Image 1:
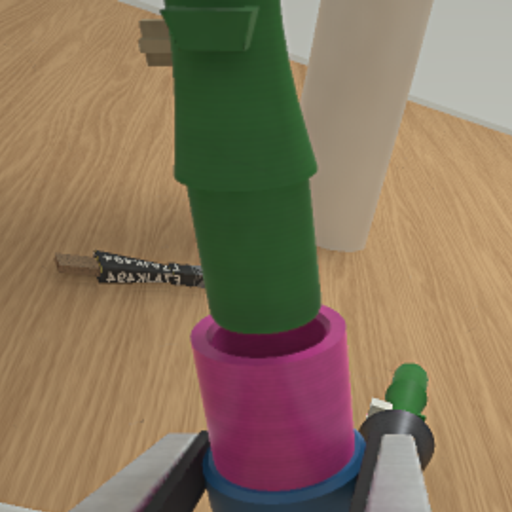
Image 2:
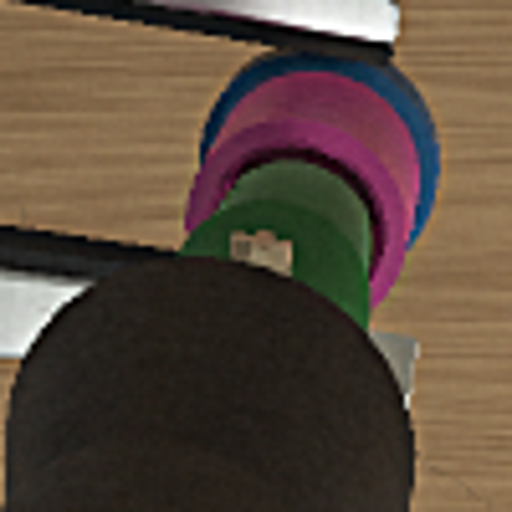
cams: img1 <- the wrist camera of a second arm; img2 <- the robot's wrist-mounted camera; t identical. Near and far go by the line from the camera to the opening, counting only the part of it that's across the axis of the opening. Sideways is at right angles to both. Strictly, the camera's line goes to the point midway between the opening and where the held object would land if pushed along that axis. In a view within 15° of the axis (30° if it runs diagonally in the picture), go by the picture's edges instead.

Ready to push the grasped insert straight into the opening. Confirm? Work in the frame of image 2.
Yes. It's lined up and straight, so guide it straight in.
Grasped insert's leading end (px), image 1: (267, 311)
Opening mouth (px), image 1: (269, 329)
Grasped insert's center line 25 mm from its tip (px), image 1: (233, 75)
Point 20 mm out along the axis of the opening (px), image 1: (245, 152)
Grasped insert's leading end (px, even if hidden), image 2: (294, 237)
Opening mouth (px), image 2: (296, 229)
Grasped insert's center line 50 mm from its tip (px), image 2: (203, 475)
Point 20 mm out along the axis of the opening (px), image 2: (267, 308)
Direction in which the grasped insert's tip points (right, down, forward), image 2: [-0.02, -0.43, 0.90]
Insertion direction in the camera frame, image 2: [-0.02, -0.44, 0.90]
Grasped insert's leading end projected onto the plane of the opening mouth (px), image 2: (297, 229)
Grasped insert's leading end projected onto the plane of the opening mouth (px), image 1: (269, 329)
